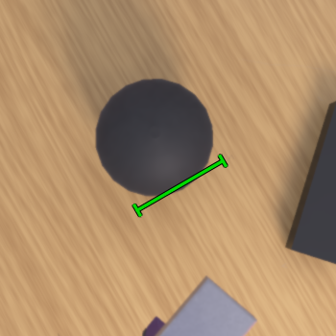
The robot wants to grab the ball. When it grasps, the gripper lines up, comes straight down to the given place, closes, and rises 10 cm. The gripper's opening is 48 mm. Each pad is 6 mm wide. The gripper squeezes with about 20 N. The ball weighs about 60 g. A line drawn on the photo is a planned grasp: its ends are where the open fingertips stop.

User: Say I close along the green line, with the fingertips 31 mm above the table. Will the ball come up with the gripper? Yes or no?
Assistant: No
